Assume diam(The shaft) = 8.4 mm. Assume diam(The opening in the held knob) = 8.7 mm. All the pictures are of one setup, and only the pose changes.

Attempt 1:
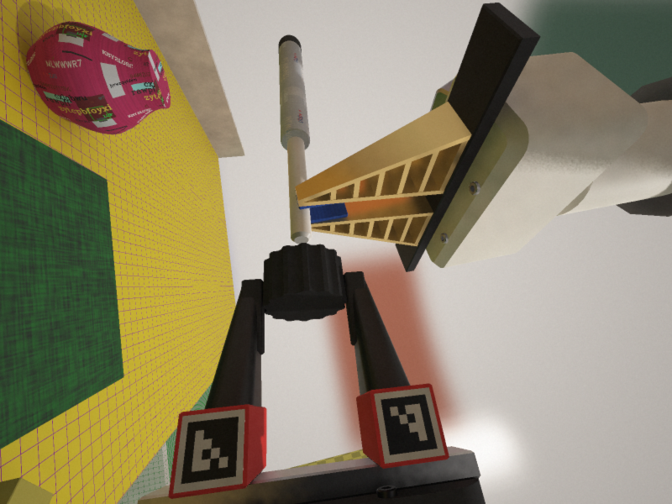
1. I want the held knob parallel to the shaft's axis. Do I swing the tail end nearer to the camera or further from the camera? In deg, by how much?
0°

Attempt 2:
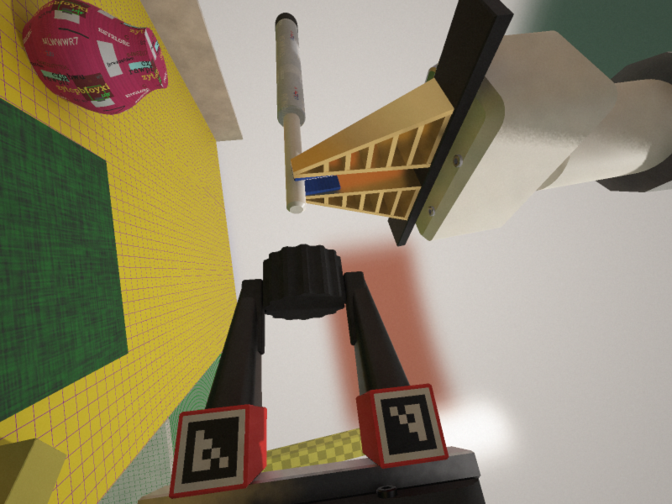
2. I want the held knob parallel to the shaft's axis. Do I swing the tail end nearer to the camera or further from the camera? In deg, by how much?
0°

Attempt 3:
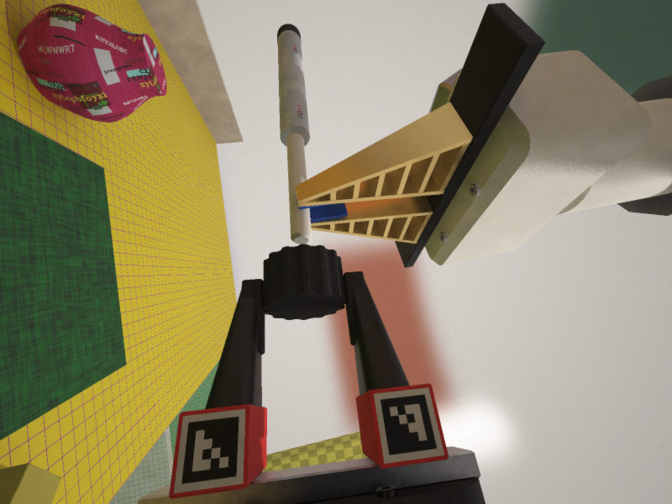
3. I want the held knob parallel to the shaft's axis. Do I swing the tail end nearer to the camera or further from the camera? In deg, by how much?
0°

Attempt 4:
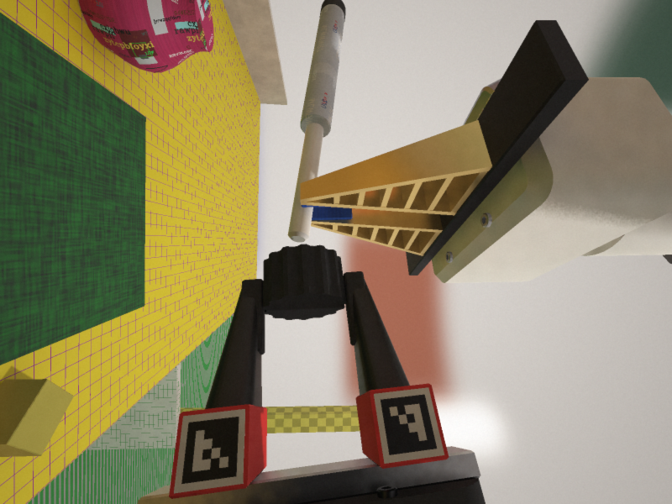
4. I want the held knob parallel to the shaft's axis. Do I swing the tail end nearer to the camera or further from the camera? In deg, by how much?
further, 7°

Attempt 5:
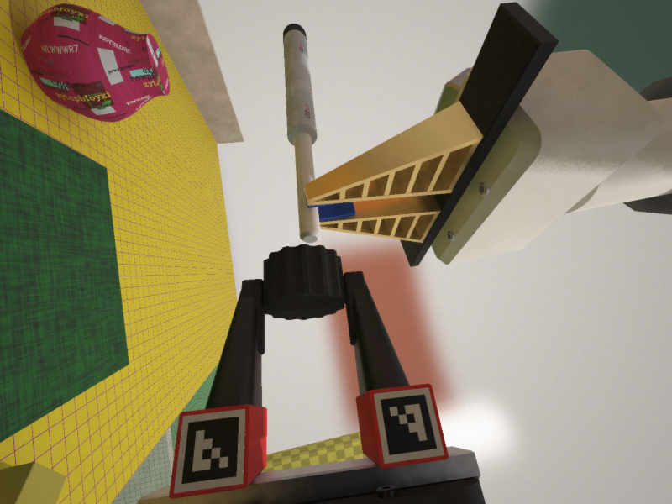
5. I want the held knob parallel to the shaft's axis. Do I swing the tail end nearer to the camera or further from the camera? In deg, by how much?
0°

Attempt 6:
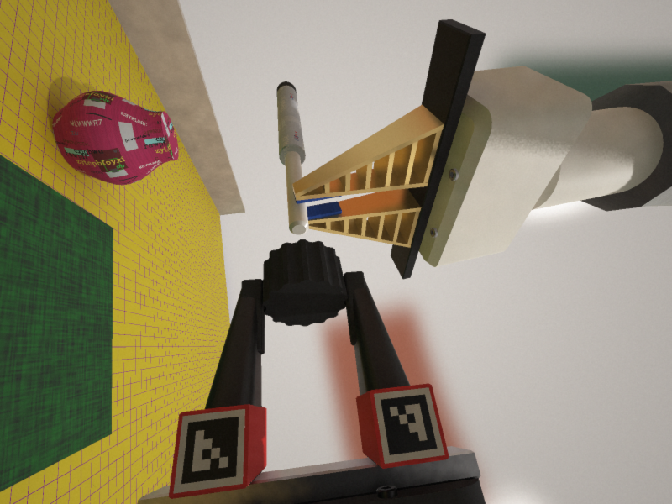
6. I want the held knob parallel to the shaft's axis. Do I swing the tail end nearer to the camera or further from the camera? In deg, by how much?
0°

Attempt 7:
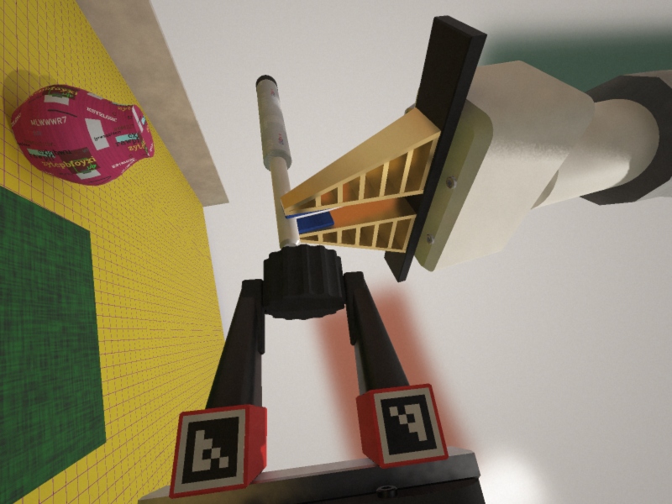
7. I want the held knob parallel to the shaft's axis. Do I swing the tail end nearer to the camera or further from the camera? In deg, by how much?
nearer, 10°

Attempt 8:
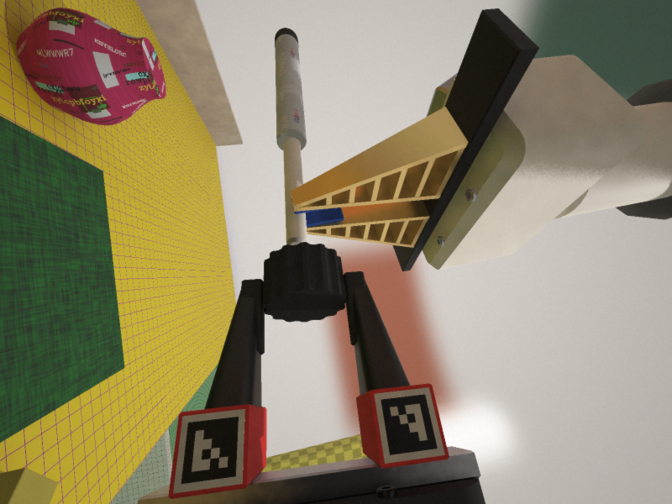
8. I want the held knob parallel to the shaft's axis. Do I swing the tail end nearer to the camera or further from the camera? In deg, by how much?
further, 4°
